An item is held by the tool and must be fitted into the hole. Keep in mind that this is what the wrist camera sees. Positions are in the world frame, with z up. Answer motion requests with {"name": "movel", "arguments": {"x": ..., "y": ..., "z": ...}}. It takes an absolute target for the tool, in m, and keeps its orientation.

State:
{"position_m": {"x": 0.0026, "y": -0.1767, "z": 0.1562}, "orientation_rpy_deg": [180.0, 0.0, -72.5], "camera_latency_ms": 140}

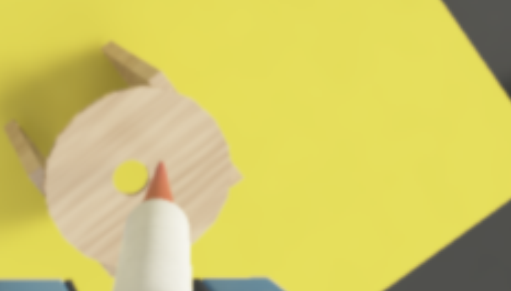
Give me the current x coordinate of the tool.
0.0026
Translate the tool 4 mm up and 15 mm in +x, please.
{"name": "movel", "arguments": {"x": 0.0176, "y": -0.1767, "z": 0.1602}}
